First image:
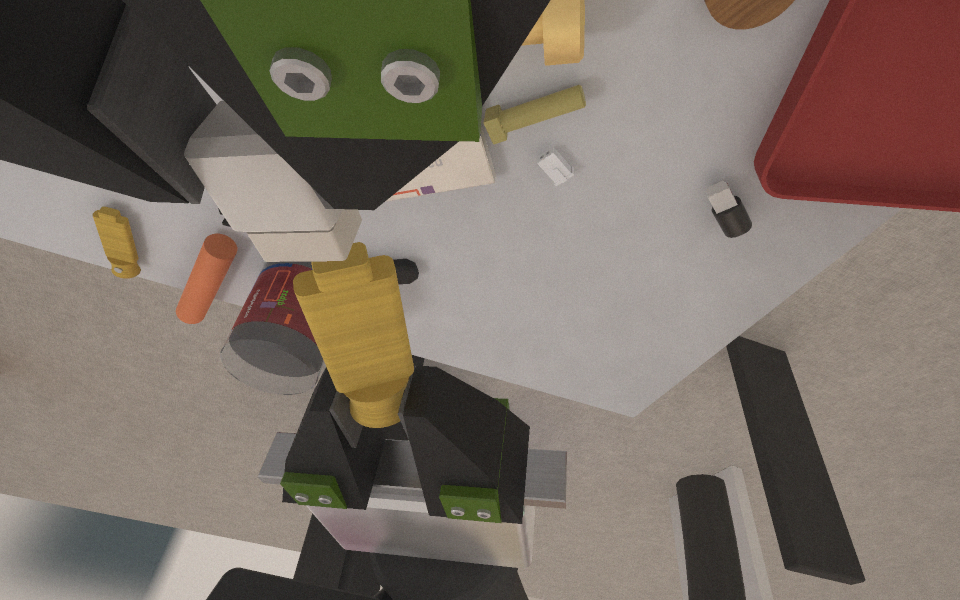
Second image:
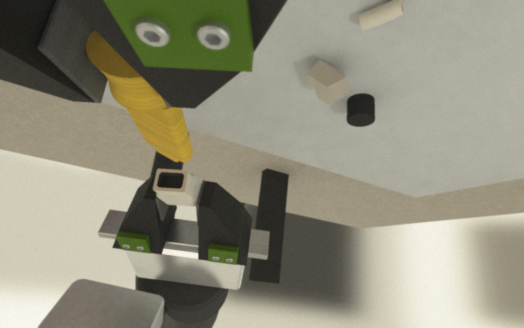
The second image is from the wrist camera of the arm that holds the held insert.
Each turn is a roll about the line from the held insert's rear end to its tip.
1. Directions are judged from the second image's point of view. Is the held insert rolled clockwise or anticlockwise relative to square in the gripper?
Clockwise
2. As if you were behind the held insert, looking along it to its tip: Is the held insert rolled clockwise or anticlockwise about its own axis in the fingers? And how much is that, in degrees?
Clockwise, 24 degrees
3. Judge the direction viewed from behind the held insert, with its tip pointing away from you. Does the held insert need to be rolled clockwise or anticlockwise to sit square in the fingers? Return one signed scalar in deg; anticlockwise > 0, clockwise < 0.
24
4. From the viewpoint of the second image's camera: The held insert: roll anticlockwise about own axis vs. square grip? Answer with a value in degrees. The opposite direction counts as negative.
-24
